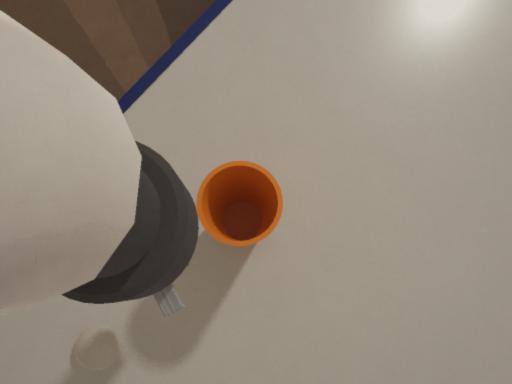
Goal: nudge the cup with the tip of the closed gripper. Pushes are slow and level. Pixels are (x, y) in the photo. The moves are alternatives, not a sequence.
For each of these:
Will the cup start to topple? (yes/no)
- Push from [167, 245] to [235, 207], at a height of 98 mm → yes
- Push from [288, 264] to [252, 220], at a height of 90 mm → yes
